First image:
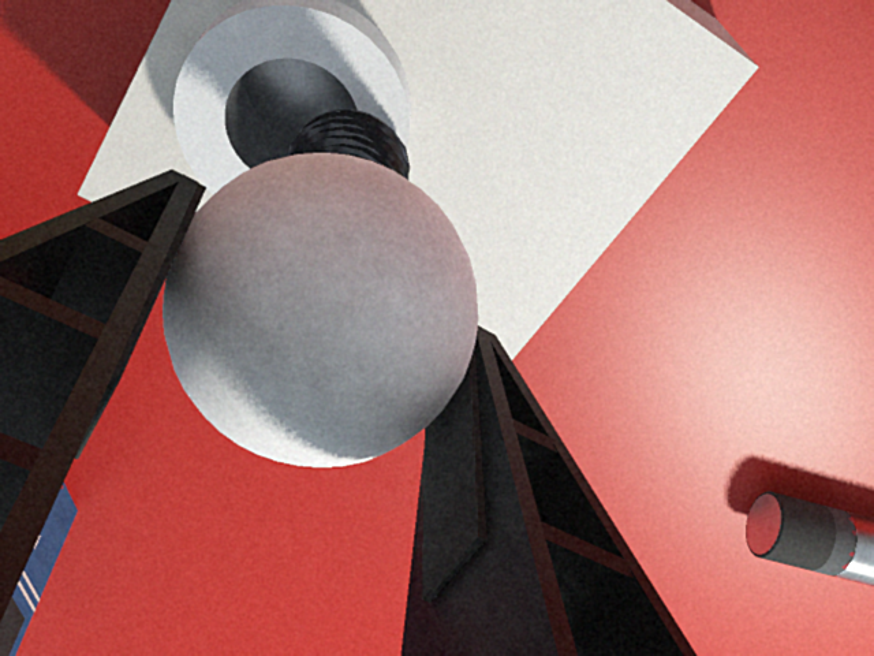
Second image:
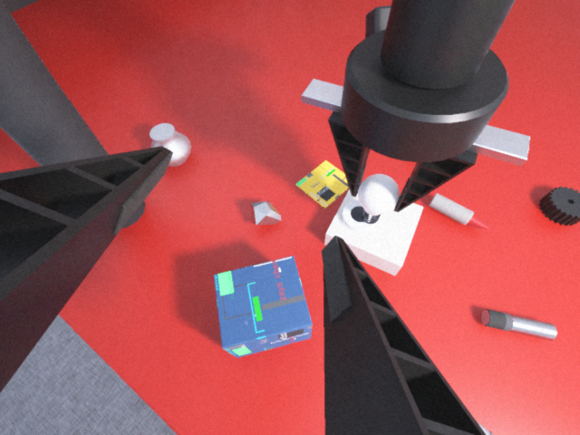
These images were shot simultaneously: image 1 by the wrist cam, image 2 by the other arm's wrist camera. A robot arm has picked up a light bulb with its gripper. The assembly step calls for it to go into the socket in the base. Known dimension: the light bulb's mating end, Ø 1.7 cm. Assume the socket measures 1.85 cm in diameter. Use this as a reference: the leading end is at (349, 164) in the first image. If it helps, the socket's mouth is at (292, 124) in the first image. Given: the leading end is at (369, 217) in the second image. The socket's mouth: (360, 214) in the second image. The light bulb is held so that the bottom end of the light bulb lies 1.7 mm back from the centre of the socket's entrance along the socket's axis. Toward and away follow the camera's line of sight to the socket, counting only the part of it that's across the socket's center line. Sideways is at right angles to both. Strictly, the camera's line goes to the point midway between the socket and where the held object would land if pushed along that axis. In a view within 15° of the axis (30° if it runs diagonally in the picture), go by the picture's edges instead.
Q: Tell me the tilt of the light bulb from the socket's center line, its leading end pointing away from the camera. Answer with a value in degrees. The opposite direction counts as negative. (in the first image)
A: -1

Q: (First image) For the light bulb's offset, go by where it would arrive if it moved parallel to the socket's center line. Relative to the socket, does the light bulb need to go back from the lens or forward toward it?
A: Forward toward the lens, 2.7 mm.

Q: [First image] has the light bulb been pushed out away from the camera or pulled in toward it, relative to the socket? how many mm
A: pushed out away from the camera, 2.7 mm
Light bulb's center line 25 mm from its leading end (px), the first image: (333, 254)
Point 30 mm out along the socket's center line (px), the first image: (259, 226)
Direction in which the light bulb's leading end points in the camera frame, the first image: [0.00, -0.56, 0.83]
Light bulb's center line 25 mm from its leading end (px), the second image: (375, 202)
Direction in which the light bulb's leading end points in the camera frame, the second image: [0.04, 0.51, 0.86]
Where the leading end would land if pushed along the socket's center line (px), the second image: (369, 217)
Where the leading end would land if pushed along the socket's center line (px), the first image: (350, 159)

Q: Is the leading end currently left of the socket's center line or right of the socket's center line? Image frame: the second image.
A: Right

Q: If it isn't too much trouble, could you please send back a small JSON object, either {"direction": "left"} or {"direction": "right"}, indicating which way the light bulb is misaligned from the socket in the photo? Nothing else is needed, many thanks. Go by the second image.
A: {"direction": "right"}
